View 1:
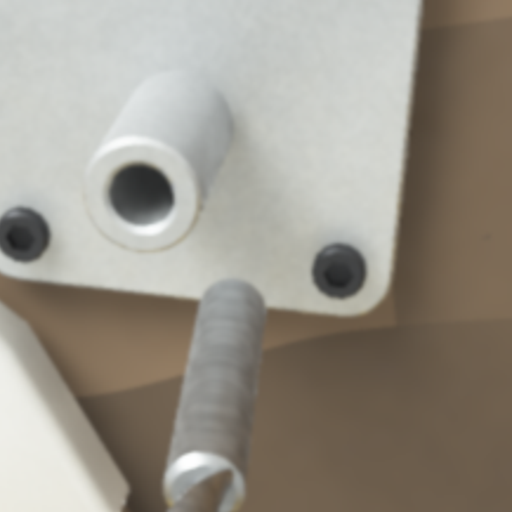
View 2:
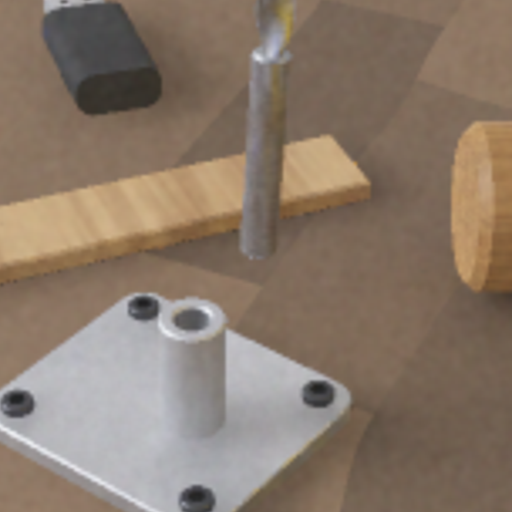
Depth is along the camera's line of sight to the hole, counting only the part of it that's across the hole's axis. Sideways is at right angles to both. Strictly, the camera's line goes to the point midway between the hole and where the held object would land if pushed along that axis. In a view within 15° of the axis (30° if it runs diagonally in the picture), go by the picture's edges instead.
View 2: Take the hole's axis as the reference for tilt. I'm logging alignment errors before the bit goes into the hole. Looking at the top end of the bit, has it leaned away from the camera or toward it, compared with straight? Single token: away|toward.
away
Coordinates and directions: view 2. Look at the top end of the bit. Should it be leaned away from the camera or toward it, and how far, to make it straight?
Toward the camera, 4 degrees
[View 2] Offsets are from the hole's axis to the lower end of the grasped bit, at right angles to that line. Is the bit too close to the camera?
No.
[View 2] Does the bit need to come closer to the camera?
Yes.
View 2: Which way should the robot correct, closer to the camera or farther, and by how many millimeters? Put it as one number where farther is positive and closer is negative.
-4.8 mm
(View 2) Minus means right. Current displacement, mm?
-10.2 mm
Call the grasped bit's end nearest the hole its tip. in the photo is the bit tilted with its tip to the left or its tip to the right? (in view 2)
left
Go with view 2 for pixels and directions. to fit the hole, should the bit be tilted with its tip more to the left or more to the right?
right
